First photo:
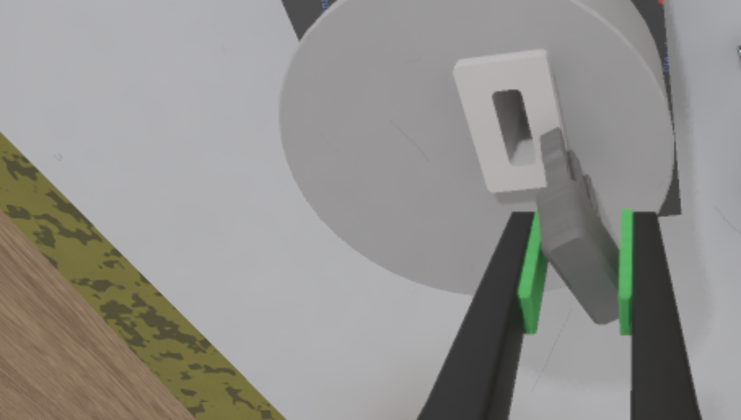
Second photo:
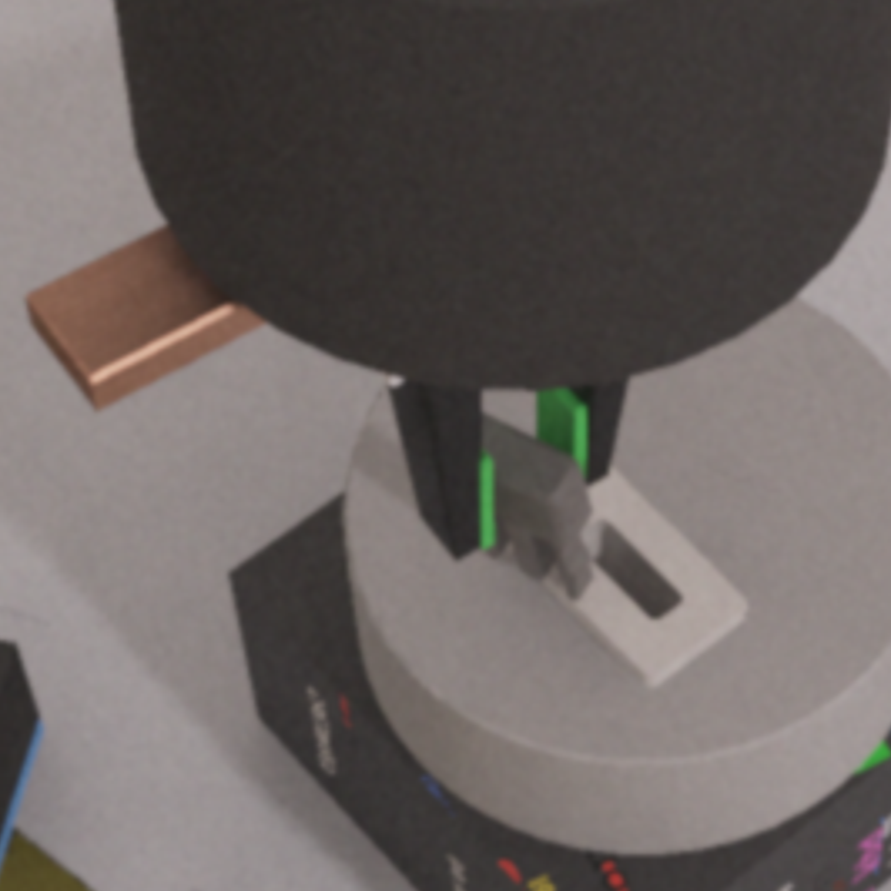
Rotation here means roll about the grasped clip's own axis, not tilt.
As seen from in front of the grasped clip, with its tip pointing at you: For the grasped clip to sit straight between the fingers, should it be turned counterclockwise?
yes
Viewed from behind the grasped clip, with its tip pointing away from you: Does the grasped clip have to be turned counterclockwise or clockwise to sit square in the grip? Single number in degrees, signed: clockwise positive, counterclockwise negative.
23.9
